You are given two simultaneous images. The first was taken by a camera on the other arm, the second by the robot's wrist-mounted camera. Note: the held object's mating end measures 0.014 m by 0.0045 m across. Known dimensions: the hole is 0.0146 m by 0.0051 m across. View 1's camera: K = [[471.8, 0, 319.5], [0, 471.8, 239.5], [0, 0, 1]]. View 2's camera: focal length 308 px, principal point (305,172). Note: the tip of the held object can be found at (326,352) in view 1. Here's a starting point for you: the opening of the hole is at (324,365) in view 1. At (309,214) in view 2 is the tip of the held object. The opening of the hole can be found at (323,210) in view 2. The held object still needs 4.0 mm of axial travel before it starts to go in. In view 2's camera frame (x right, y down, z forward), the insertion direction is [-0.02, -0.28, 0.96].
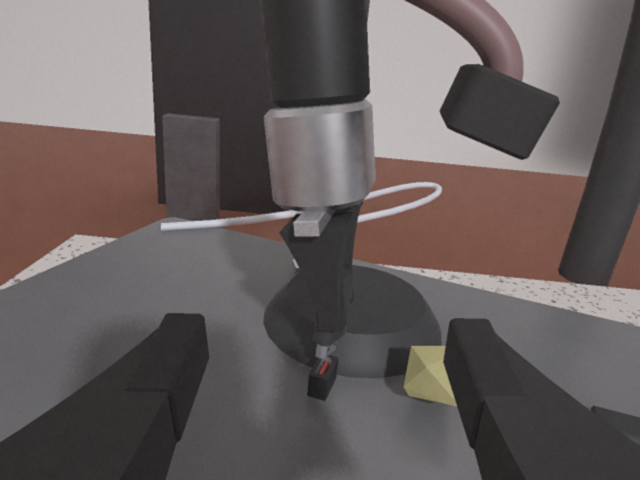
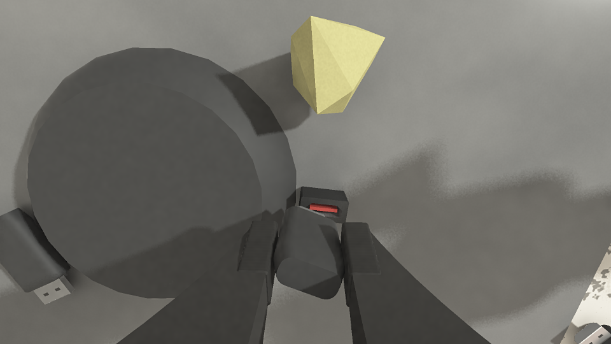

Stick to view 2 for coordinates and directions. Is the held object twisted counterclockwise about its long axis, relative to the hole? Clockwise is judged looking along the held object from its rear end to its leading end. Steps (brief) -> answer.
Across its leading end, its midline runs from (293,208) to (326,221)
Matched to the hole, that would run from (291,212) to (327,217)
So it's rolled about 14° clockwise
So: No

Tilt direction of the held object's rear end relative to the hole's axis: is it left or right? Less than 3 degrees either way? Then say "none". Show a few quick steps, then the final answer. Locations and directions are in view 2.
Leading end at (309,214)
30 mm back along its center line: (309,253)
If it were straight, that would be at (313,256)
The difference has a component of 3.6 px left
At about 3.39 px/mm, that's 3.6 / 3.39 = 1.1 mm
Its rear end leans asin(1.1 / 30) = 2° that way, so its leading end points right
So: none

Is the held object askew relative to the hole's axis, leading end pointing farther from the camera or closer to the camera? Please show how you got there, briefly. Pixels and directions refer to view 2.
If it were straight, the held object would be seen about 24° from end-on
It's seen about 22° from end-on
Its rear end leans 24 - 22 = 2° closer to the camera, so its leading end points farther from the camera
So: Farther

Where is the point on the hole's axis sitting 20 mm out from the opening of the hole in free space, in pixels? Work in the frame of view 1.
(327,331)

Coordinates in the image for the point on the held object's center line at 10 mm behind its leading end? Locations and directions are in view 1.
(329,335)

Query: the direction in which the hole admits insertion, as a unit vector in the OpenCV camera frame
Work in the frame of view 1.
[-0.08, 0.92, 0.38]

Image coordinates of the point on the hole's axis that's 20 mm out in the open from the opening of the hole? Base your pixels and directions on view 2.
(328,233)

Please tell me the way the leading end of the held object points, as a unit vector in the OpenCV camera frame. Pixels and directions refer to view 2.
[0.02, -0.24, 0.97]

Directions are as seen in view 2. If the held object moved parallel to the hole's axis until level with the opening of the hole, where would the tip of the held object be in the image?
(309,210)

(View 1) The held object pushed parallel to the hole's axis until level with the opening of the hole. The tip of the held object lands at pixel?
(326,358)
